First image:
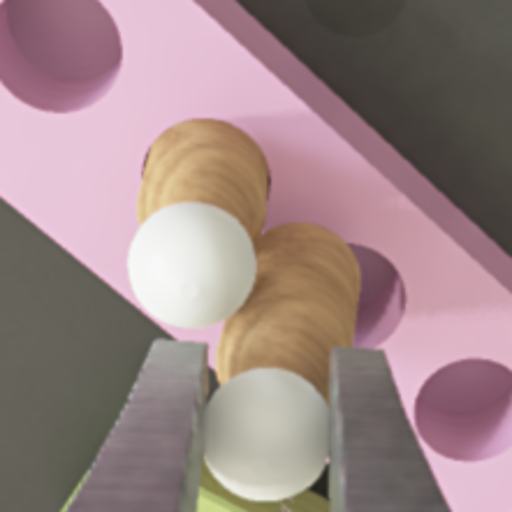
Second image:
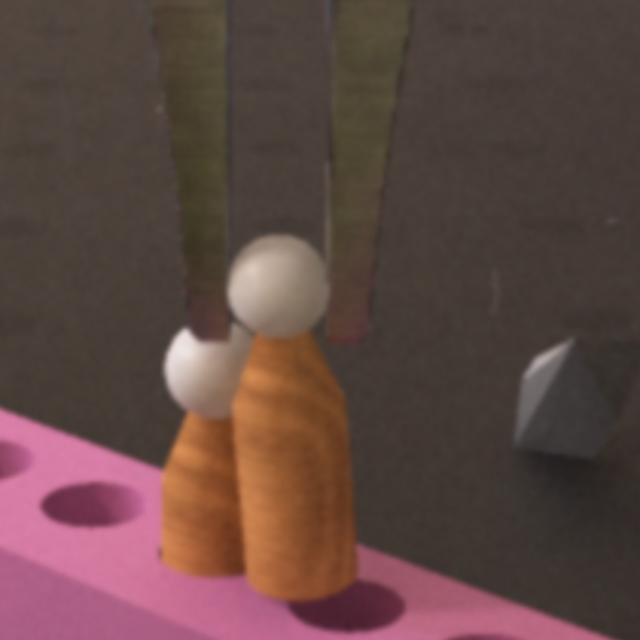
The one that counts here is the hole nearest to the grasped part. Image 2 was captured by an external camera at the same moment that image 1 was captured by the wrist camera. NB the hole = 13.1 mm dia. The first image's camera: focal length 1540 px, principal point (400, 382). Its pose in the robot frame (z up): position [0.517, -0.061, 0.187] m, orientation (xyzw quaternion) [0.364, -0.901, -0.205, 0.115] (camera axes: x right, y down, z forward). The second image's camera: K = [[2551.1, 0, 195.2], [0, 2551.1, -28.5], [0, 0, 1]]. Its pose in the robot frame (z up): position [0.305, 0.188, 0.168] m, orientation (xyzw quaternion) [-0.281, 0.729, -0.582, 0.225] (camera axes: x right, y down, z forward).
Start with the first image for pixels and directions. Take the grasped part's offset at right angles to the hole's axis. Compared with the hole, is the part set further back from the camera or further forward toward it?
Further forward

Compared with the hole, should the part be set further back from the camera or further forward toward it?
Further back

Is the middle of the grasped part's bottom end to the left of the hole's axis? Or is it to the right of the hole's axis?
left

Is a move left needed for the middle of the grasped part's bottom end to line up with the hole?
no

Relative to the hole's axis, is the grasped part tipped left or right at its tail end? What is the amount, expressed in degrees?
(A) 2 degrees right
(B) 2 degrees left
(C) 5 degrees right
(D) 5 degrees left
D

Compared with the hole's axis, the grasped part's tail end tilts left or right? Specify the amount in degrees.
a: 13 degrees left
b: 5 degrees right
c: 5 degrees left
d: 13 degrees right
c
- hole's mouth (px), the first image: (344, 300)
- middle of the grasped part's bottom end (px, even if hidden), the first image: (301, 276)
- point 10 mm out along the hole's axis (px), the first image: (347, 340)
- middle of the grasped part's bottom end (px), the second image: (303, 577)
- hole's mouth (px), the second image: (346, 605)
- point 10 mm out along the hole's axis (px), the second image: (347, 521)
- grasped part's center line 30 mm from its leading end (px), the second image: (282, 325)
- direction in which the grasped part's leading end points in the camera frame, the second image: [0.09, 0.97, 0.22]
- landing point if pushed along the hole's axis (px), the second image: (303, 591)
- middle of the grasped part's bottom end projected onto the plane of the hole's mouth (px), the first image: (301, 270)
